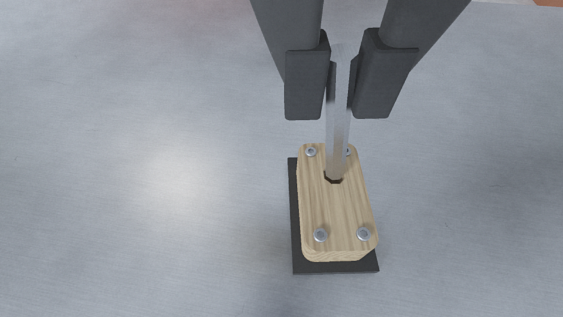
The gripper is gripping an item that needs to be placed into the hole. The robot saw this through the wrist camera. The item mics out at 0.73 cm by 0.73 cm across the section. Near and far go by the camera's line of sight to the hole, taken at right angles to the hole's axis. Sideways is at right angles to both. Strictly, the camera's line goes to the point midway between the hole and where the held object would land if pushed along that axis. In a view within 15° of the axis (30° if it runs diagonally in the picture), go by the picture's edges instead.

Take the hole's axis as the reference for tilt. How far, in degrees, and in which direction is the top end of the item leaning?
8.1° to the left
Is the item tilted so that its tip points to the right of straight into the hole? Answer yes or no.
yes
